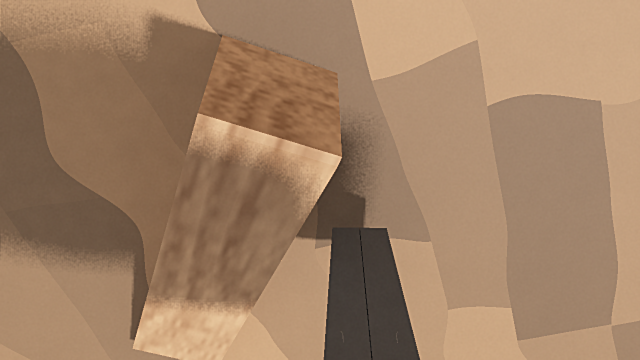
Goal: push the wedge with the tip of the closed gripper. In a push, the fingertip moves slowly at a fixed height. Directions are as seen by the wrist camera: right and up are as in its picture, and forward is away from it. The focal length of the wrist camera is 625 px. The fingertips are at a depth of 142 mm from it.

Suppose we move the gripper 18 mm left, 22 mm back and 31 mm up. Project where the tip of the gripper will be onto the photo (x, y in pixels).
(271, 97)

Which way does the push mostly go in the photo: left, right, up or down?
up

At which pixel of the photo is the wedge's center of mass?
(229, 215)

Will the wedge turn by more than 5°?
Yes.
